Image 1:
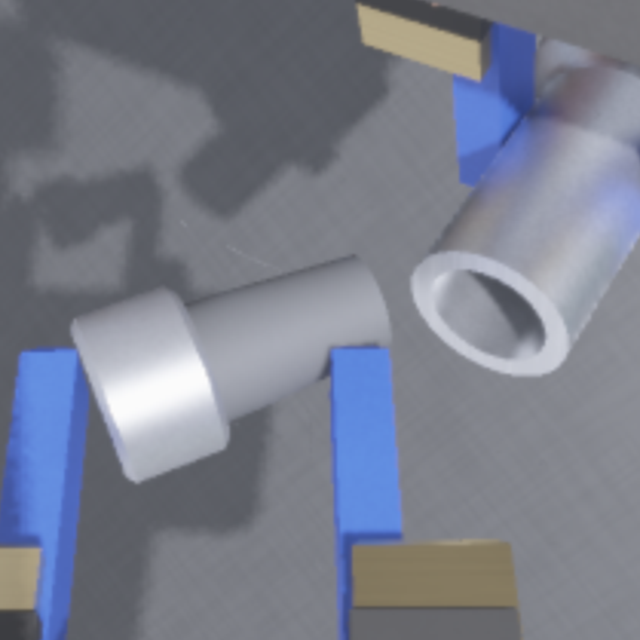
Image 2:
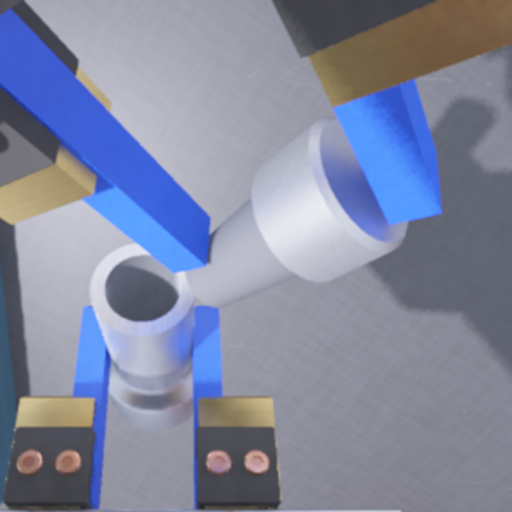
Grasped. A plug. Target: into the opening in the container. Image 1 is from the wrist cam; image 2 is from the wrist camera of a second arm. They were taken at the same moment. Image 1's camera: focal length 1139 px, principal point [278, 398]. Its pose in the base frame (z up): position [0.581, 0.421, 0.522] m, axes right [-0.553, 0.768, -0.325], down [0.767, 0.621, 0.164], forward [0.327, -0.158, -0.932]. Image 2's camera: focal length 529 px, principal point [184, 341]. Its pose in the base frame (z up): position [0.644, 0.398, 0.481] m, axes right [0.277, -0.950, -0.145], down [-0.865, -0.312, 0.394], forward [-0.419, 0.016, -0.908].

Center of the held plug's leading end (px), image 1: [369, 302]
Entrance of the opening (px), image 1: [487, 316]
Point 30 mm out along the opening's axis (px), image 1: [366, 499]
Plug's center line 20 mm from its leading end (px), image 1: [223, 356]
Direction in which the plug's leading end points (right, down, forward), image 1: [0.92, -0.35, 0.16]
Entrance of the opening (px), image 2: [142, 287]
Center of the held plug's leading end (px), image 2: [211, 276]
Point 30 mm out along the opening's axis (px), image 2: [128, 193]
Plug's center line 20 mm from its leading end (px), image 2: [284, 231]
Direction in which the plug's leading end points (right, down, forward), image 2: [-0.57, 0.29, 0.77]
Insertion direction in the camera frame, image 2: [0.00, 0.39, 0.92]
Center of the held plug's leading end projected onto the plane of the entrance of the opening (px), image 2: [210, 290]
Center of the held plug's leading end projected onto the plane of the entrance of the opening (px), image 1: [390, 273]
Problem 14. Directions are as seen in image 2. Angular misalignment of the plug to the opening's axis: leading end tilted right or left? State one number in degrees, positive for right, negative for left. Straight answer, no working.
-35
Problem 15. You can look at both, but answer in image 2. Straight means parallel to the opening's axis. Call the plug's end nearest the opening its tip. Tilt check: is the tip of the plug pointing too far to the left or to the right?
left
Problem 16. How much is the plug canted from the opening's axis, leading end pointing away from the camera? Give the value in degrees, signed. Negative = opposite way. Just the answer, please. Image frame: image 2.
4
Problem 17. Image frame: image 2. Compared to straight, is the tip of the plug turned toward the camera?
No
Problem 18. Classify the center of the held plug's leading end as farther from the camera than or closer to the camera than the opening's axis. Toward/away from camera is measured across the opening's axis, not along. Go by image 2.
Closer
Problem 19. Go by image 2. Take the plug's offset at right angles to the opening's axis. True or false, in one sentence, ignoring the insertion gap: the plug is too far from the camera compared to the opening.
False, it is not too far from the camera.
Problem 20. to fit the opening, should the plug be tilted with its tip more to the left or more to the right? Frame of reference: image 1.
left
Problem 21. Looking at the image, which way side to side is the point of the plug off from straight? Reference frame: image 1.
Right
